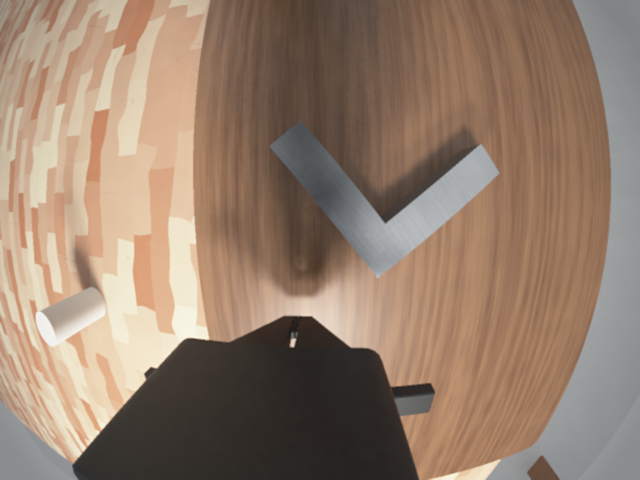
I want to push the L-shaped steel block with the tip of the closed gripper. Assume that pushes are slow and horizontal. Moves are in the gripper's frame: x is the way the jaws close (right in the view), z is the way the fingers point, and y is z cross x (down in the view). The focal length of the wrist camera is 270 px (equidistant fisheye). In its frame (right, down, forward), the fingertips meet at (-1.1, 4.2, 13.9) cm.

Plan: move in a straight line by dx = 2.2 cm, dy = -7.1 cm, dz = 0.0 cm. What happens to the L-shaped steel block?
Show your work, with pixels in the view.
The push goes from (298, 318) to (342, 180).
In the view, it goes mostly up.
The center of mass is at (386, 197).
The push's line passes left of the center of mass.
Pushing up, left of the center of mass, turns it clockwise.
Answer: It slides, and turns clockwise by about 20° (seen from above).
